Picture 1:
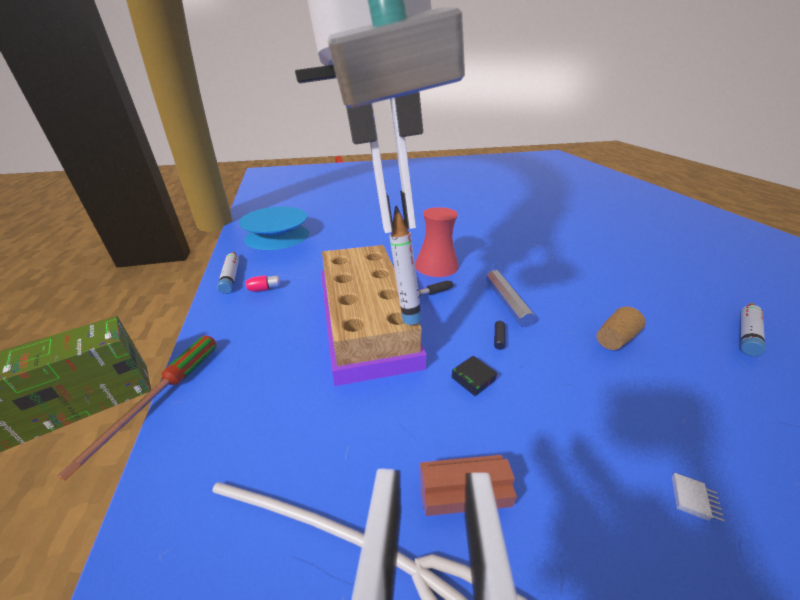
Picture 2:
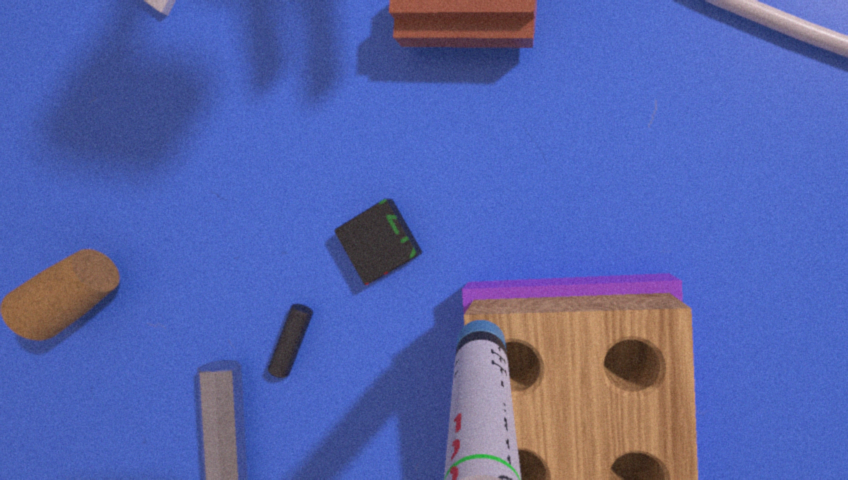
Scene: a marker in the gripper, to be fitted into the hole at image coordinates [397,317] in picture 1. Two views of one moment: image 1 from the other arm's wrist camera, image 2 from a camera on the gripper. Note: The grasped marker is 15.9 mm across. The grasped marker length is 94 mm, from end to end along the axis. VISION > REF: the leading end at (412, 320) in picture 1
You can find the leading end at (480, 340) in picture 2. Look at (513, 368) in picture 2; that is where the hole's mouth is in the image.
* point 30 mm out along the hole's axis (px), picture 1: (397, 287)
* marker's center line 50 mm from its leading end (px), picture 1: (404, 264)
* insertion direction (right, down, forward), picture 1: [0.00, 0.82, 0.58]
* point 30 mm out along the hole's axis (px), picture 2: (508, 403)
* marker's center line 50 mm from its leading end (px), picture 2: (481, 434)
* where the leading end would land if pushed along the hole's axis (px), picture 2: (481, 338)
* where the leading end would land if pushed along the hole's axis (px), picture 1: (412, 323)
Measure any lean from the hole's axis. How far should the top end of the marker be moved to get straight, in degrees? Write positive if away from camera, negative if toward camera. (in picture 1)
-8.8°
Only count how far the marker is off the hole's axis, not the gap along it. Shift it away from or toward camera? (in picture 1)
Away
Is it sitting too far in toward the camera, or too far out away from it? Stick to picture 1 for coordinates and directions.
Too far in toward the camera
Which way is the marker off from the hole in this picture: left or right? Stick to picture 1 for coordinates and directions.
right
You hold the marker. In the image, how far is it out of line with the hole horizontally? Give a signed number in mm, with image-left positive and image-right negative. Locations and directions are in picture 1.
-12.3 mm
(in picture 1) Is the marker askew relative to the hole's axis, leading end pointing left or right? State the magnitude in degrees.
right, 8.3°
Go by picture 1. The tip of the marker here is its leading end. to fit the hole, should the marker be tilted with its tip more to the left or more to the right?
left
